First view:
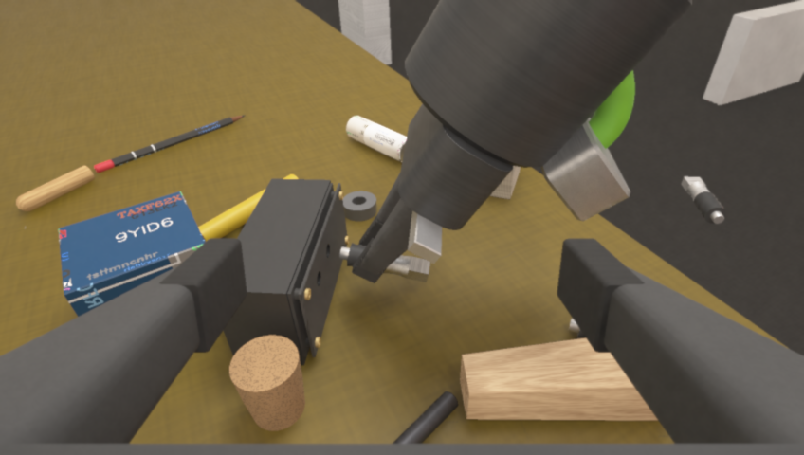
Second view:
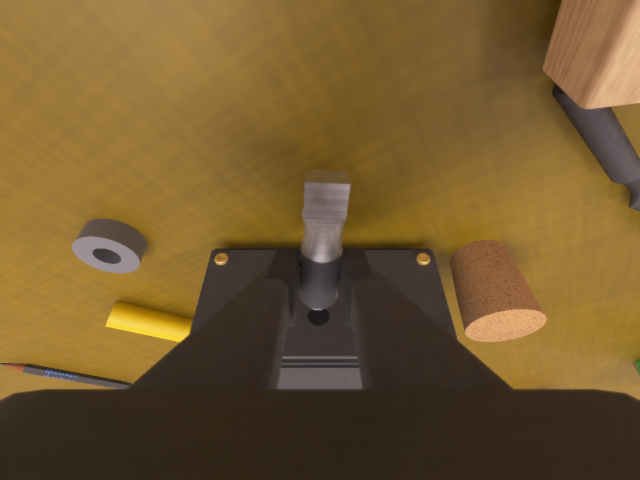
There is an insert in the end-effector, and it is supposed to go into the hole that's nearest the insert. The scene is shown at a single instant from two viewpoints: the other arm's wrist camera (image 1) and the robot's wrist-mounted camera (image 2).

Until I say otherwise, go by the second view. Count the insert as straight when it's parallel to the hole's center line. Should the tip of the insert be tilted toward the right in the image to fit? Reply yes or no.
yes
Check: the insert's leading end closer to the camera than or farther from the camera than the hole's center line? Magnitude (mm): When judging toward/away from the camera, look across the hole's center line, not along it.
1.2 mm farther
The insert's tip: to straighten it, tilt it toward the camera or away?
Away, by 10°.
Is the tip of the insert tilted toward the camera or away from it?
toward
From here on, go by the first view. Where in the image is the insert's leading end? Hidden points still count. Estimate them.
(340, 252)
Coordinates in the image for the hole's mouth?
(328, 250)
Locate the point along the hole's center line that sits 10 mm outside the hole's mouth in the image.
(346, 251)
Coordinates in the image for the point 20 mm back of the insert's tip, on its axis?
(376, 260)
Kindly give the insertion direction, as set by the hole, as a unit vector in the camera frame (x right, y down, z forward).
[-1.00, -0.03, 0.09]
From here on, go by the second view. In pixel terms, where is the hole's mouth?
(318, 315)
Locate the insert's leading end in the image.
(317, 302)
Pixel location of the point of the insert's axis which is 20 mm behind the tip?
(320, 261)
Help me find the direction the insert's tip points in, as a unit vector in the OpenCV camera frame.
[-0.06, 0.77, 0.64]
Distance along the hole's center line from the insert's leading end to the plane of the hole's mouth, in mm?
6.9 mm
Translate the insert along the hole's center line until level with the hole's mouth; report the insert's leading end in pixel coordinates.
(317, 312)
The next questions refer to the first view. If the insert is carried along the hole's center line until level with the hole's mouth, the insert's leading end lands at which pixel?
(328, 252)
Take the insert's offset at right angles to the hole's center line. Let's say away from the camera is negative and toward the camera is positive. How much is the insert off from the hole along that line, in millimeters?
-1.1 mm
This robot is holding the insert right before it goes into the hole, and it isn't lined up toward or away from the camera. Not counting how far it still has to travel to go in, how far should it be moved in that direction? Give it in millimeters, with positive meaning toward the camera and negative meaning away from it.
+1.1 mm
